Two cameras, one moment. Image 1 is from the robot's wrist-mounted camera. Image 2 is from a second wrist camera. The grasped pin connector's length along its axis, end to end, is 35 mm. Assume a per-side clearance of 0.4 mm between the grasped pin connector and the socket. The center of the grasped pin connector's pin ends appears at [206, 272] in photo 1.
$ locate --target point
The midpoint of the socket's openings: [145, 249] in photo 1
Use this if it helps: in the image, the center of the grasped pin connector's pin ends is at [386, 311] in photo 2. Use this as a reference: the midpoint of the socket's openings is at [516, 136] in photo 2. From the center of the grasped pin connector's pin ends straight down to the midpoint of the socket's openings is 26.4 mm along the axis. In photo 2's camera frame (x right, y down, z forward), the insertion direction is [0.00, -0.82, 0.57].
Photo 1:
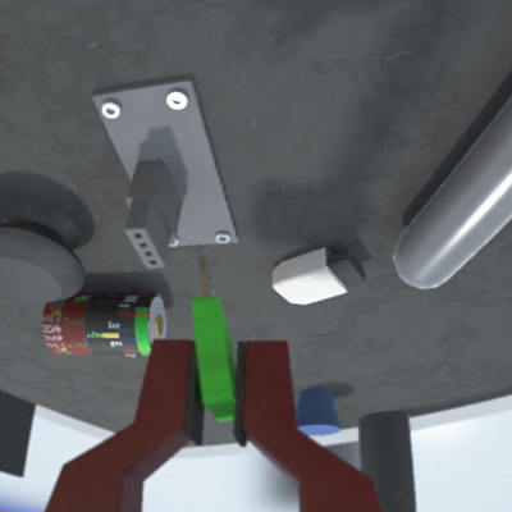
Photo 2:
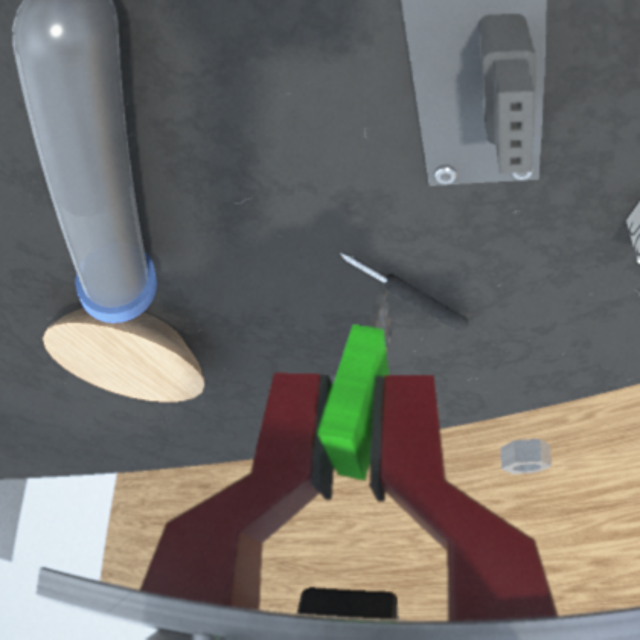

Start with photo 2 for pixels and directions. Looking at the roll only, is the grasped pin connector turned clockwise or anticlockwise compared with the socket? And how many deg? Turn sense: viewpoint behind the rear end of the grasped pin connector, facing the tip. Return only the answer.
clockwise, 5°
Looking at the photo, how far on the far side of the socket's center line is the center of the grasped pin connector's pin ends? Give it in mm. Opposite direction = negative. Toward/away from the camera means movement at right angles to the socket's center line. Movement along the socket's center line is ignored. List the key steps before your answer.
Photo 2: tip at [386, 311], socket at [516, 136]
Photo 1: tip at [206, 272], socket at [145, 249]
Let g be the gap along the axis, d the offset away from photo 2's camera, and s the offset to the right in photo 2
s ≈ -28.7 mm
In photo 2 it looks 32.6 mm out along the axis: 0.66 g + 0.74 d + 0.14 s = 32.6
In photo 1 it looks 2.4 mm out along the axis: 0.83 g - 0.51 d + 0.22 s = 2.4
Solving: g = 26.4 mm, d = 25.9 mm
Answer: 25.9
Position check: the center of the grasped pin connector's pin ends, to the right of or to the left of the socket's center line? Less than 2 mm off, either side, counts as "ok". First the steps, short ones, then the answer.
Tip at [386, 311], socket at [516, 136]
Gap along the axis ≈ 26.4 mm
Pushed straight in, it lands at [391, 218]
Its miss has a component of 126.7 px to the left
Scale that way ≈ 4.41 px/mm
Offset = 126.7 / 4.41 = 28.7 mm
Answer: left
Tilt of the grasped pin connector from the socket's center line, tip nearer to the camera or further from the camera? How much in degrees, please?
further, 5°
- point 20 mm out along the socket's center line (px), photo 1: [135, 301]
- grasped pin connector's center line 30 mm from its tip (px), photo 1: [221, 389]
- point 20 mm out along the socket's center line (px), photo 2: [526, 206]
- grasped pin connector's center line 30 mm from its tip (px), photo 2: [350, 435]
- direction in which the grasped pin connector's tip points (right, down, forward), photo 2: [0.18, -0.75, 0.63]
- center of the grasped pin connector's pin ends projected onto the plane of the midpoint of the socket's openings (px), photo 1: [216, 194]
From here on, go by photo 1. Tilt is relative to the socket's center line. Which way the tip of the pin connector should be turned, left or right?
It should be turned to the right.
